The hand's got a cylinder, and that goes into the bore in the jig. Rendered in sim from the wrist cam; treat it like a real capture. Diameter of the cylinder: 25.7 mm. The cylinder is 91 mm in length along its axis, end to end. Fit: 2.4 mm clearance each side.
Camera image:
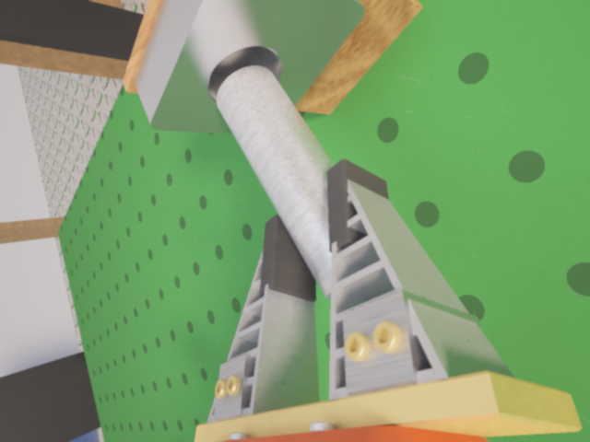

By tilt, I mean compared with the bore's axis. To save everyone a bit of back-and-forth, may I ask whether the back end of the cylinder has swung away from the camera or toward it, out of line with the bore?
Toward
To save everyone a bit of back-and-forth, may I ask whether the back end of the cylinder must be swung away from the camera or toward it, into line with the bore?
Away
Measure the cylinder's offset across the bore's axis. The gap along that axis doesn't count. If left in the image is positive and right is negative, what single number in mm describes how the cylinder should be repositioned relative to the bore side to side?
-2.4 mm
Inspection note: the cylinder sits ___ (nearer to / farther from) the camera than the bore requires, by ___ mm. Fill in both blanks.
Farther from, 1.7 mm
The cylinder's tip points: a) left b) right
a
